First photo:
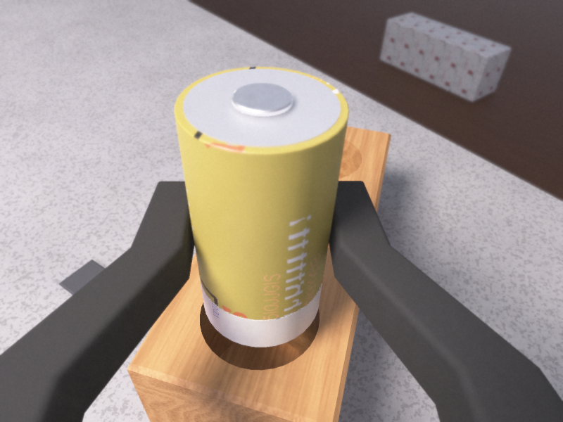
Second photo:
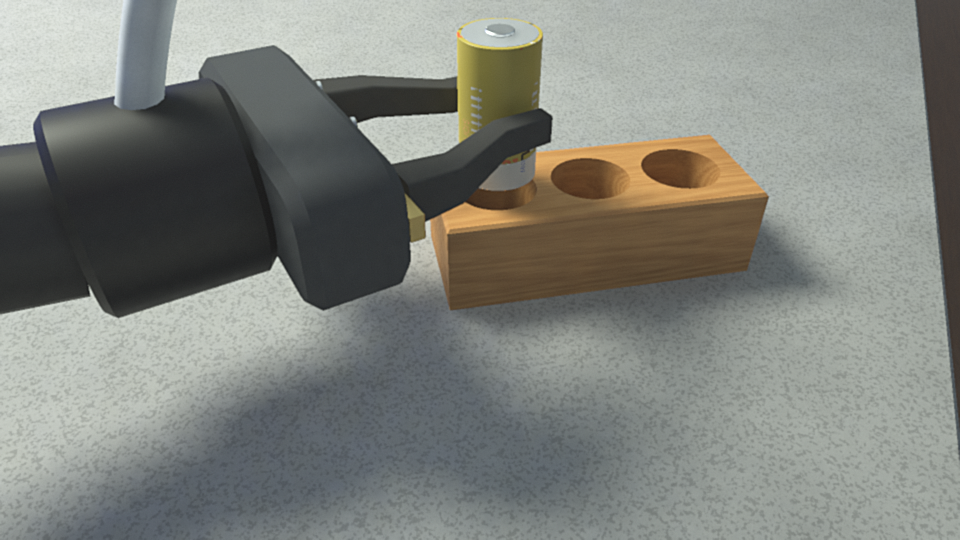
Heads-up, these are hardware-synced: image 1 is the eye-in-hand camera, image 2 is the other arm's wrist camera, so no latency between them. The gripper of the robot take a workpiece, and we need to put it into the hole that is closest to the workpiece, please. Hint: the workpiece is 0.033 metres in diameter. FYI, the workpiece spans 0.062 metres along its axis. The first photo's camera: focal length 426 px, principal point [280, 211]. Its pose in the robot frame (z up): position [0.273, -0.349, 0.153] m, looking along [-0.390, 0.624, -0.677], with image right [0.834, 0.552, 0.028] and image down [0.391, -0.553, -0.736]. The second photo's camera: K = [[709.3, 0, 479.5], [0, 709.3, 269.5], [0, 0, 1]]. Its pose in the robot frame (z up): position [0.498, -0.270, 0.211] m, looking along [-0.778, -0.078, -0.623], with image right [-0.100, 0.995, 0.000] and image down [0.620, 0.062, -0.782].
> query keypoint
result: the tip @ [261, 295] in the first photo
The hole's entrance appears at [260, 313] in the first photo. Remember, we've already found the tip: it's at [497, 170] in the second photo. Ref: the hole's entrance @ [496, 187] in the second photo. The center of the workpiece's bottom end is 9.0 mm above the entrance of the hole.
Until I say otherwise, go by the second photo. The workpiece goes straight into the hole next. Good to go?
Yes. It's lined up and straight, so slide it straight in.
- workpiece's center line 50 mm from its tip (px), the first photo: [262, 150]
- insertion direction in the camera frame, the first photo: [-0.03, 0.74, 0.68]
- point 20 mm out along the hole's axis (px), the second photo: [497, 147]
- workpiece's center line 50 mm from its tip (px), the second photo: [499, 60]
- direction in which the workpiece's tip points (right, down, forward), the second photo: [0.00, 0.78, 0.63]
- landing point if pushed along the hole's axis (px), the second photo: [496, 188]
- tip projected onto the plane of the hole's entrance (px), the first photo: [261, 313]

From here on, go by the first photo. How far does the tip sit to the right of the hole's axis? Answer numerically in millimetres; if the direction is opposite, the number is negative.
0.6
